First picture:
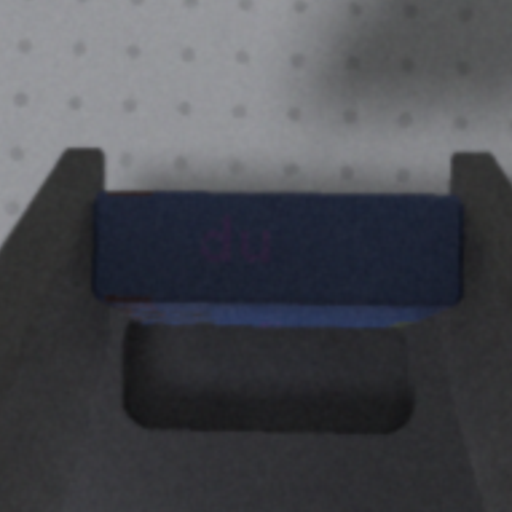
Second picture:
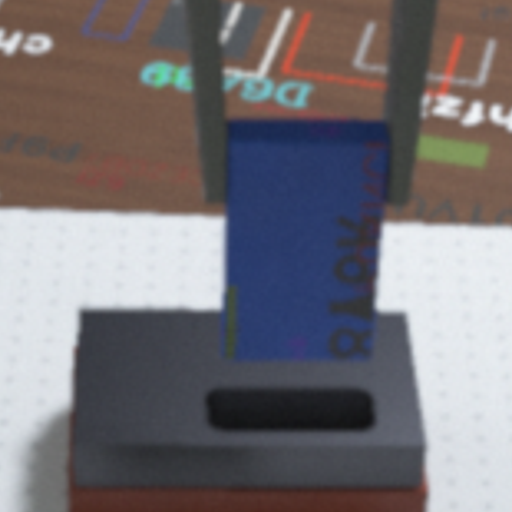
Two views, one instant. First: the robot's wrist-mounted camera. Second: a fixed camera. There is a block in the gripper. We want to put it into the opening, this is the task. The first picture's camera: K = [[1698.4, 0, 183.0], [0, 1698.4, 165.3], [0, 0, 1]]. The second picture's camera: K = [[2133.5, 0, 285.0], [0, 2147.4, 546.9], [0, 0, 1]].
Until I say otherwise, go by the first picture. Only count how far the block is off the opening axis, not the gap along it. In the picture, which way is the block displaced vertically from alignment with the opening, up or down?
Up
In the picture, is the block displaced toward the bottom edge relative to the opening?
No
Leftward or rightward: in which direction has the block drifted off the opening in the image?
Rightward
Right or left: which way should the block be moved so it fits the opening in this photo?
left
